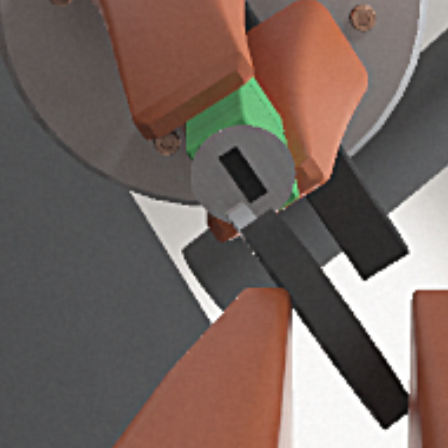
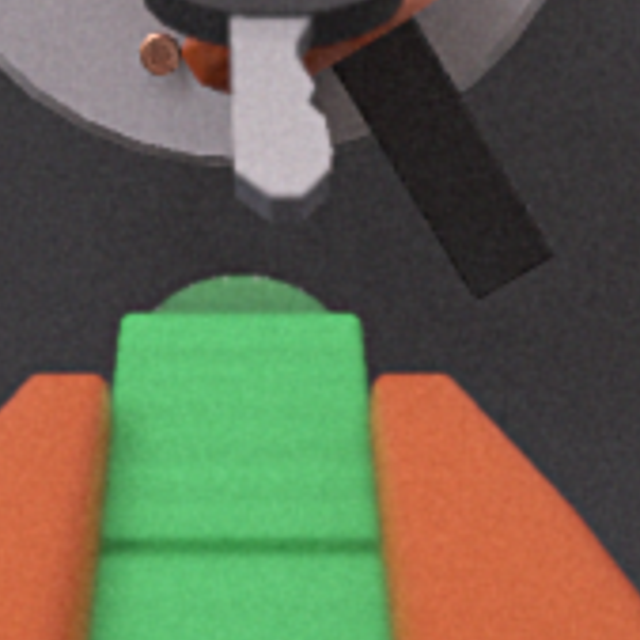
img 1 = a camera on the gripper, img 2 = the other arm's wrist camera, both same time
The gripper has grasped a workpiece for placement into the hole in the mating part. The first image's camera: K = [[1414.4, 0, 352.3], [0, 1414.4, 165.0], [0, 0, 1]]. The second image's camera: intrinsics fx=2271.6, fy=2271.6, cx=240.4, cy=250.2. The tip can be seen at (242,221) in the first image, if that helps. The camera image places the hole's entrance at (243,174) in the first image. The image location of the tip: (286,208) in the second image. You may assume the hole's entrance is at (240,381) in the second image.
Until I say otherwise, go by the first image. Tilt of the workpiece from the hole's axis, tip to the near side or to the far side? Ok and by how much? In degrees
Far side, 5 deg
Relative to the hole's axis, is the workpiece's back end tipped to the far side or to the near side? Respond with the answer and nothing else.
Near side
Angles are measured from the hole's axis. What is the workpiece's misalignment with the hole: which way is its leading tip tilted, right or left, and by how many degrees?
Left, 11 degrees
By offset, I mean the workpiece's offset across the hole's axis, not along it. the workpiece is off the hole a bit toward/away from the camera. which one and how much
toward, 2.8 mm
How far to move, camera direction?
2.8 mm away from the camera.
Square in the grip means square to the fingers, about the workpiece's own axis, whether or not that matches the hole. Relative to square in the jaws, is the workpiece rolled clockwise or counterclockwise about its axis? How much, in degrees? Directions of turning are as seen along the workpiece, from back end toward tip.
Counterclockwise, 33 deg
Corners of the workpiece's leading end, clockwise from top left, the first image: (228,219), (245,207), (255,222), (238,234)
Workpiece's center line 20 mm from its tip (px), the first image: (291,277)
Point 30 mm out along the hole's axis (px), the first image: (256,274)
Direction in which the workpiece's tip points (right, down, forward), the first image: [-0.29, -0.22, 0.93]
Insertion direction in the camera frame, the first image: [-0.12, -0.32, 0.94]
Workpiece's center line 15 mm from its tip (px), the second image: (279,83)
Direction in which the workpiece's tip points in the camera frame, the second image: [0.01, 0.58, -0.81]
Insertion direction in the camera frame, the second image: [0.00, 0.41, -0.91]
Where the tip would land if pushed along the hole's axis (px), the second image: (293,372)
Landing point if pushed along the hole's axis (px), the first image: (234,153)
